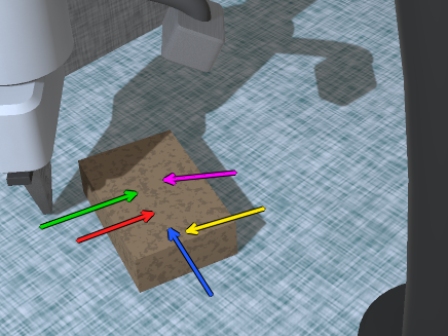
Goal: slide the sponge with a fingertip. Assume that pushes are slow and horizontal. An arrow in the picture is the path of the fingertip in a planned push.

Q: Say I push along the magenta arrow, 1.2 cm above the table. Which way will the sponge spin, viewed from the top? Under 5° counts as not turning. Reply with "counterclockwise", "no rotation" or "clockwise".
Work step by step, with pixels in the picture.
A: The push goes from (234, 172) to (165, 179).
In the picture, it goes mostly left.
The center of mass is at (155, 206).
The push's line passes above the center of mass.
Pushing left, above the center of mass, turns it counterclockwise.
Answer: counterclockwise
